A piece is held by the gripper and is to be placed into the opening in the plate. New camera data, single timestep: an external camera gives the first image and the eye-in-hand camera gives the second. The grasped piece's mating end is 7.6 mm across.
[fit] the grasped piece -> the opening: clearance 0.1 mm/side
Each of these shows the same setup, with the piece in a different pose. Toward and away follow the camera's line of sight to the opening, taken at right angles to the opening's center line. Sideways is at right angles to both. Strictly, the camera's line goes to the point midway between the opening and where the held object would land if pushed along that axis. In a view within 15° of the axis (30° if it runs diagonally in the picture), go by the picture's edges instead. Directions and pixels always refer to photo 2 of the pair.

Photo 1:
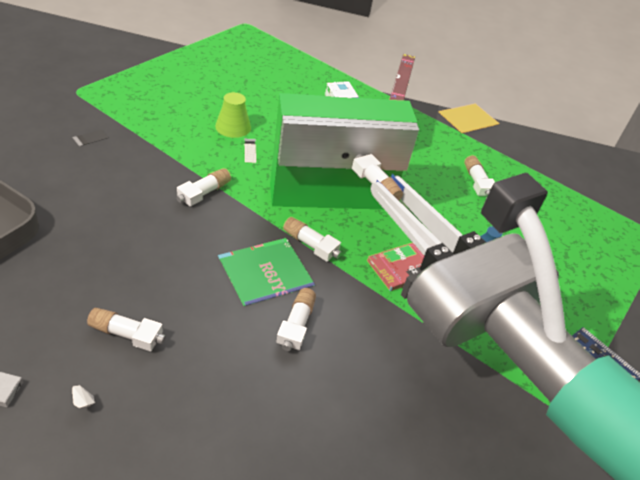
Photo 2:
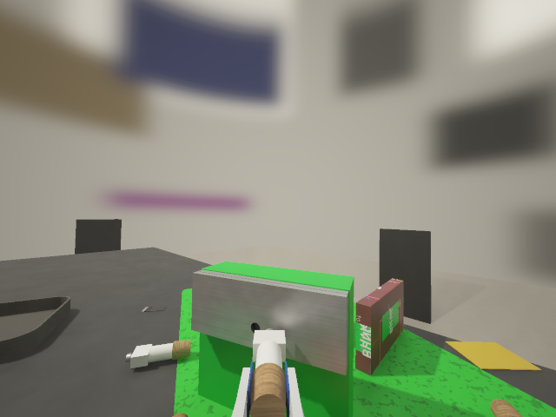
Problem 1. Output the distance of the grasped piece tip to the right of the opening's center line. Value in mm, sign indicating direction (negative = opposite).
10
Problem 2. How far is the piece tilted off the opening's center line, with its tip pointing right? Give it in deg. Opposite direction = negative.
-19
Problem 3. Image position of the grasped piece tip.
[269, 333]
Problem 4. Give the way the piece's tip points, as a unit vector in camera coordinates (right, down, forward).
[-0.03, 0.03, 1.00]

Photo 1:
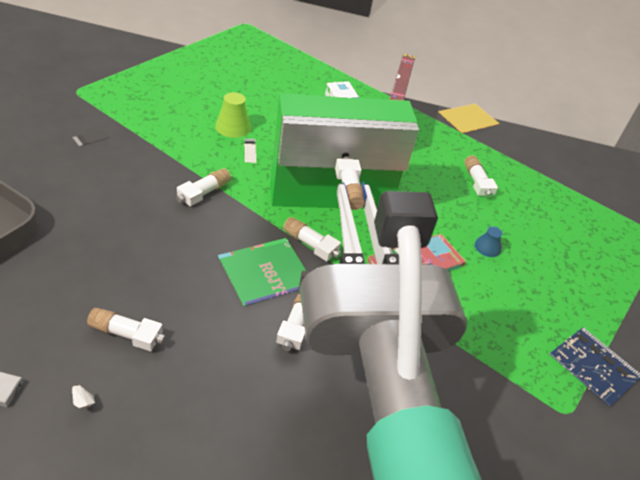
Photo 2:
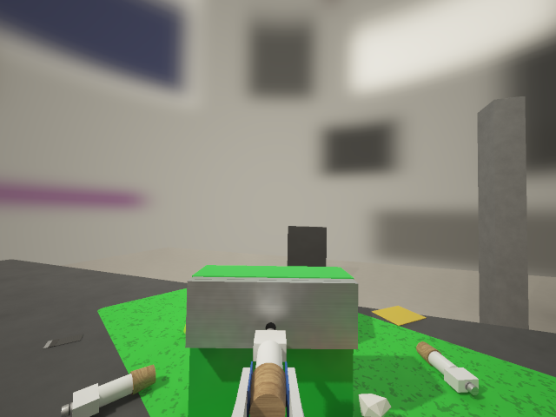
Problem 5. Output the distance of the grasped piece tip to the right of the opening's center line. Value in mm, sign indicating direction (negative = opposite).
0
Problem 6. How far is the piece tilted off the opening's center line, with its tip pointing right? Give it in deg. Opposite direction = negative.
0
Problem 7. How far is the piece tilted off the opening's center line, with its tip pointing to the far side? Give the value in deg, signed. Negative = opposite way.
0
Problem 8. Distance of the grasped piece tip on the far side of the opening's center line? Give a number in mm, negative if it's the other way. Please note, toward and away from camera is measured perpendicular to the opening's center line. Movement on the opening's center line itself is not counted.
1
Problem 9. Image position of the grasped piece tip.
[270, 333]
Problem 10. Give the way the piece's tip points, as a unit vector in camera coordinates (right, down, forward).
[-0.01, 0.03, 1.00]

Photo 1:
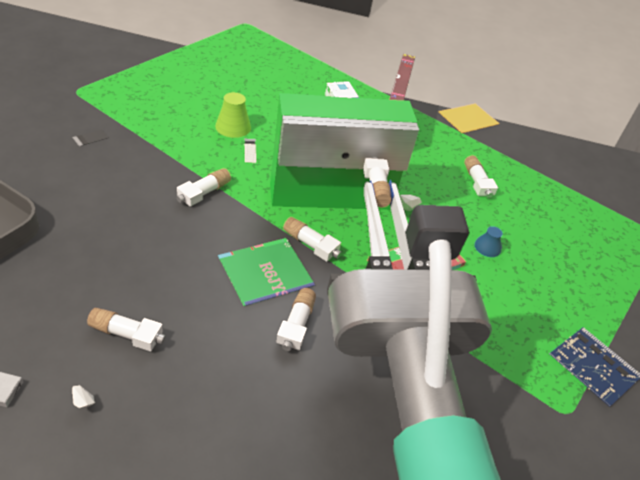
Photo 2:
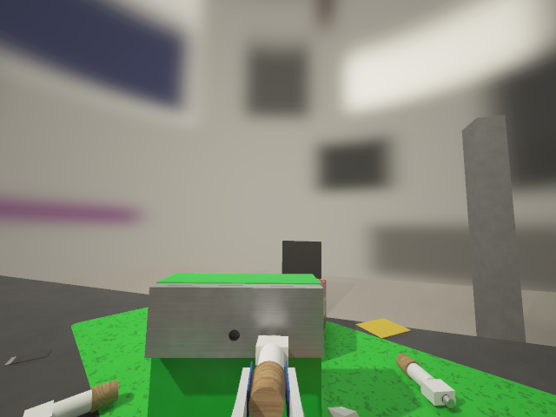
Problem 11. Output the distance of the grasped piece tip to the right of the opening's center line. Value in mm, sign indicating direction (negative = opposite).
28
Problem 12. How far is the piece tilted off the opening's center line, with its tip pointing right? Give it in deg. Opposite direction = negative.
4
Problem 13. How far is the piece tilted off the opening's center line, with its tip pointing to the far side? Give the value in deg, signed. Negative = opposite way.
2
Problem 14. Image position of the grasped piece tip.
[273, 340]
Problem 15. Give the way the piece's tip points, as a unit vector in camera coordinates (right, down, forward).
[0.03, 0.14, 0.99]
